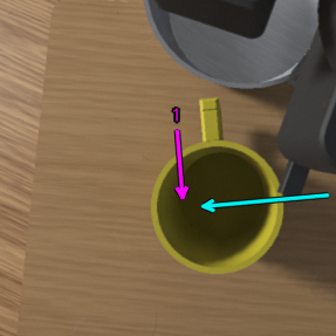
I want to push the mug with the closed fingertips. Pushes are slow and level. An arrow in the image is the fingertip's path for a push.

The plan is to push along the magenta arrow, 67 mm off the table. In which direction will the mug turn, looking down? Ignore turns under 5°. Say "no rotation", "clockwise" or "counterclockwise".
counterclockwise
